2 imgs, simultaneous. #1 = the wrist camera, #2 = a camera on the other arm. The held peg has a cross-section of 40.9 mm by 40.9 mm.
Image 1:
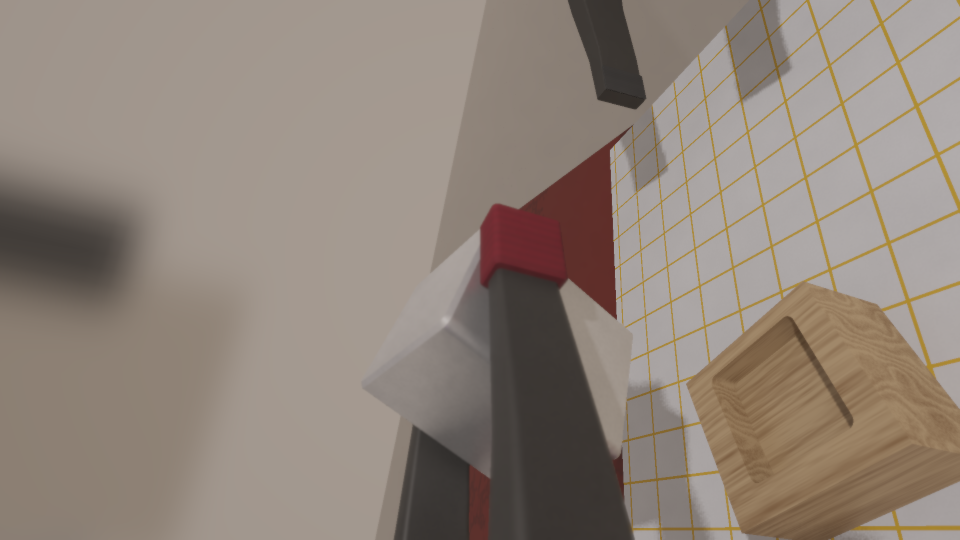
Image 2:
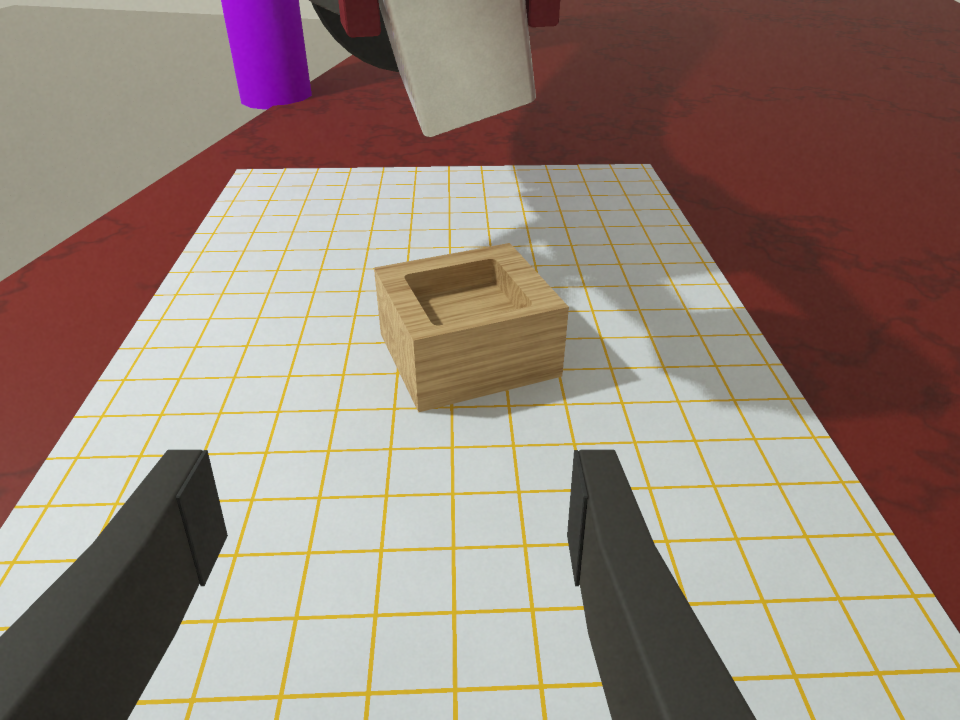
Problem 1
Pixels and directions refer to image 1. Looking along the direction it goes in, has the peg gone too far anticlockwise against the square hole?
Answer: No

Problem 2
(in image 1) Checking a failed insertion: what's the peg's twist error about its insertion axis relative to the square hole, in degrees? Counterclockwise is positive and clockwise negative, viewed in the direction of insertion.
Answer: -6°

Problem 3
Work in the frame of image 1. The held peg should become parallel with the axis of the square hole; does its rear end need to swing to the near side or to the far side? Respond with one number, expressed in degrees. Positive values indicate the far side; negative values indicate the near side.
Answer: 3

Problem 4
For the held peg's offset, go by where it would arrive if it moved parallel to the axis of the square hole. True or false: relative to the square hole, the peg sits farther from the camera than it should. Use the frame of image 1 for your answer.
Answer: False

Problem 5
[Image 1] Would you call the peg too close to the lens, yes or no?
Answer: Yes

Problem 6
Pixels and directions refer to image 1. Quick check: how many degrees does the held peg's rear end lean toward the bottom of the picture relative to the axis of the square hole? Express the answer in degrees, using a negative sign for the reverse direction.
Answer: -24

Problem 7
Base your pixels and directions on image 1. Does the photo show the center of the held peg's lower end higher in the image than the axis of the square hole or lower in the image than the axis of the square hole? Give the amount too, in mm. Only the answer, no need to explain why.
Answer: lower, 16.4 mm

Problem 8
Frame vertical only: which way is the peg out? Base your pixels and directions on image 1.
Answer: Toward the bottom
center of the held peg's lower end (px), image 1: (574, 413)
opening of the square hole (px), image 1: (771, 398)
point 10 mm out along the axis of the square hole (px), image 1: (747, 393)
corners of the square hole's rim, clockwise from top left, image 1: (709, 379), (789, 312), (857, 424), (753, 486)
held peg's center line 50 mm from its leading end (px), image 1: (436, 306)
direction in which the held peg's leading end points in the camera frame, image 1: [0.75, 0.62, 0.23]
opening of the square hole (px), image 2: (466, 289)
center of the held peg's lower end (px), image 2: (465, 86)
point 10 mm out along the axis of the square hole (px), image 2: (466, 267)
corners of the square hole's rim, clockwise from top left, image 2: (402, 275), (494, 257), (534, 305), (433, 326)
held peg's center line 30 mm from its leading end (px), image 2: (448, 8)
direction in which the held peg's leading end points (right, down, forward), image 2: [0.16, 0.50, 0.85]
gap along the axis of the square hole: 74.1 mm
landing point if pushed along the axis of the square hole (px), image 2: (467, 268)
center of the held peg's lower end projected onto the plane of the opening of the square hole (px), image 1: (778, 452)

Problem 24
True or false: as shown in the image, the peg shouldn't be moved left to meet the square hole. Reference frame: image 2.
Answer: False

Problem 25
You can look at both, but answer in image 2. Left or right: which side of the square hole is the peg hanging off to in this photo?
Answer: right
